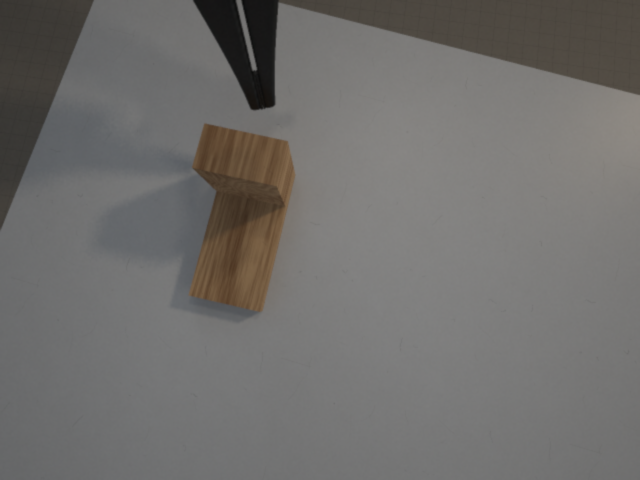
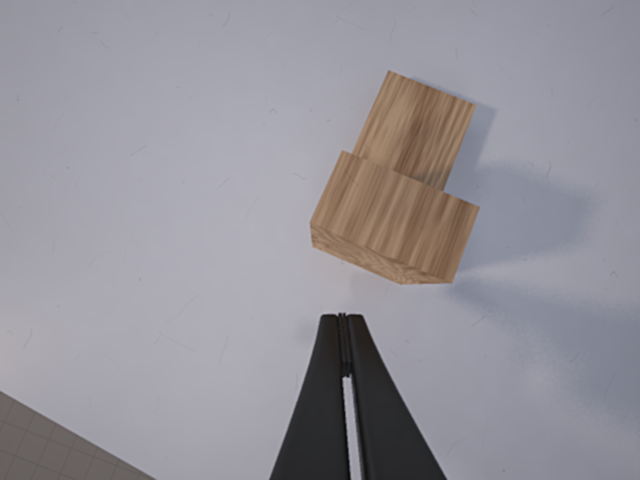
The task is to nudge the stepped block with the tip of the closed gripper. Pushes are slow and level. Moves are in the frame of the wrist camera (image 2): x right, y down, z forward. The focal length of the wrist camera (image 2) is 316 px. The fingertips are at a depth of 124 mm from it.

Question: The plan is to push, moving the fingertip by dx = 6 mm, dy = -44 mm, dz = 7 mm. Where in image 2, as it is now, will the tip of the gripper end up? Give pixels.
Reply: (354, 209)

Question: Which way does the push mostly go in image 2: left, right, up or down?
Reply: up

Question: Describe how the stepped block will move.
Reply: It slides, and turns clockwise by about 10° (seen from above).

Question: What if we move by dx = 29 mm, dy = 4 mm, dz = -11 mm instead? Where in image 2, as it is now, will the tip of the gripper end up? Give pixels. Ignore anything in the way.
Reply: (423, 339)

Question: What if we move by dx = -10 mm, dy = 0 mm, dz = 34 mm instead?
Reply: (316, 302)

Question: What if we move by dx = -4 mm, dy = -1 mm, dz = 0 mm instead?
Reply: (331, 316)

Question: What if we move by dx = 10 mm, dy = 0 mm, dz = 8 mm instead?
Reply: (364, 316)
